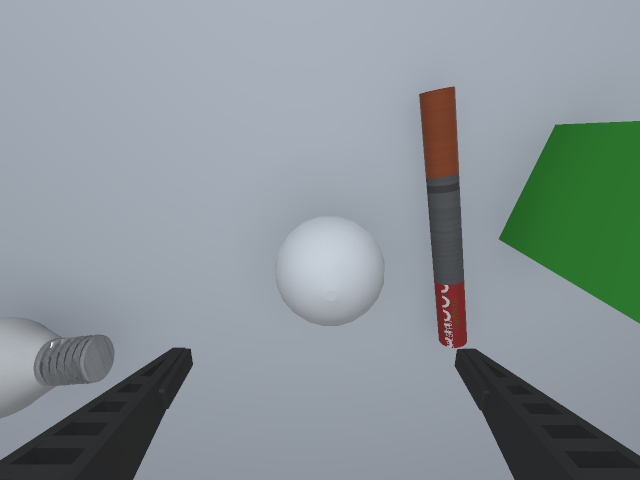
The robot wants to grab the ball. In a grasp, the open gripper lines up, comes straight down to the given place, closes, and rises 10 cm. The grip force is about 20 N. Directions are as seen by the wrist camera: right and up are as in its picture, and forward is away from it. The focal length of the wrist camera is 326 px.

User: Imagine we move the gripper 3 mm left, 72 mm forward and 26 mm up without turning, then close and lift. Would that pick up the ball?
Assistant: Yes

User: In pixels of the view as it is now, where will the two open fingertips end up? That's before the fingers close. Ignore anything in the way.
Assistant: (241, 255) and (391, 255)

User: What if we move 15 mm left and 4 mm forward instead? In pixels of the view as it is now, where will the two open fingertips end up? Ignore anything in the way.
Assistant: (149, 351) and (400, 351)

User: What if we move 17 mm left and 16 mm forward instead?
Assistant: (161, 339) and (384, 339)

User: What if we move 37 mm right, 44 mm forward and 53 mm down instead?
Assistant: (320, 444) and (499, 445)

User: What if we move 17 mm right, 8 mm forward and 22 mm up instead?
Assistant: (256, 276) and (499, 276)
